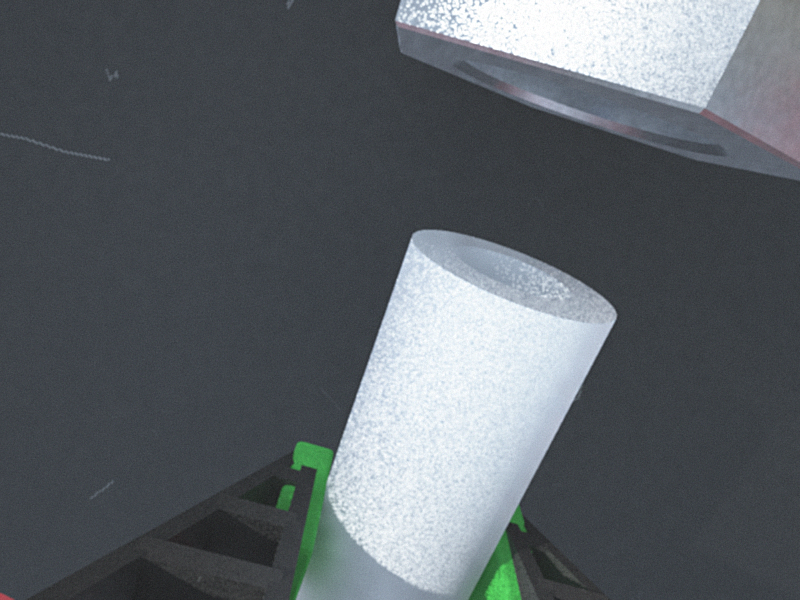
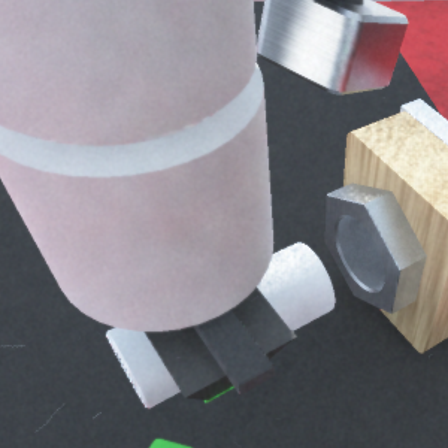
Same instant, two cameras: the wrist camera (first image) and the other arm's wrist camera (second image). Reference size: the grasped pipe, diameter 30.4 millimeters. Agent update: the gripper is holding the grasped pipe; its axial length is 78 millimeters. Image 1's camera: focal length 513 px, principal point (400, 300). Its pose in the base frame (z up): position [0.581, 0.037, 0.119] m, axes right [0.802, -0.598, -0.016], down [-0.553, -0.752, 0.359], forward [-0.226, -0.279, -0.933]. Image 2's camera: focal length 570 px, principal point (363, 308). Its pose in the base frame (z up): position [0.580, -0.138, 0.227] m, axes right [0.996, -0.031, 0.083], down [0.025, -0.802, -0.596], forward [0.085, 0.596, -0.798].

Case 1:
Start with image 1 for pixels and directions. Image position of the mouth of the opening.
(582, 109)

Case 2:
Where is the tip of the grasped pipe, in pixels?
(512, 270)

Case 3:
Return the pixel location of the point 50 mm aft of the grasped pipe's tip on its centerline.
(402, 526)

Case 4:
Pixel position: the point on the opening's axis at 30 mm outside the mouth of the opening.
(493, 314)

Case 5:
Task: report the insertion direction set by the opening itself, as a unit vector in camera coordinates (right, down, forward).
[0.31, -0.88, -0.35]

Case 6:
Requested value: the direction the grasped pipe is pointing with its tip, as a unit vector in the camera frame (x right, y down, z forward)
[0.31, -0.88, -0.35]

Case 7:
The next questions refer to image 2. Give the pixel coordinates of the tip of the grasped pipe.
(313, 277)

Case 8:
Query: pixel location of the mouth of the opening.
(358, 254)

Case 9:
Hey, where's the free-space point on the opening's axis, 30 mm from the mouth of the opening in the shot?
(298, 284)

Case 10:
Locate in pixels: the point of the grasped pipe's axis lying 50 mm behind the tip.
(199, 334)

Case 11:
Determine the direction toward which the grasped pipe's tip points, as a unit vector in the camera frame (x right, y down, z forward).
[0.80, -0.44, 0.41]

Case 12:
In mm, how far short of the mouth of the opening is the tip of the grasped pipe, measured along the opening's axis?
23 mm

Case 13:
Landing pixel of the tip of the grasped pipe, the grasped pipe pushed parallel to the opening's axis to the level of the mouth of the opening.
(358, 254)

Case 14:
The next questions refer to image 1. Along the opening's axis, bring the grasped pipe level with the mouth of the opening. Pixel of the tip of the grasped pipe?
(582, 109)

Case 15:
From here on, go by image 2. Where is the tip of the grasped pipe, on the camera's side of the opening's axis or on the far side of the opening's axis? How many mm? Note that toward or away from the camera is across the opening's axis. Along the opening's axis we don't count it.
0 mm
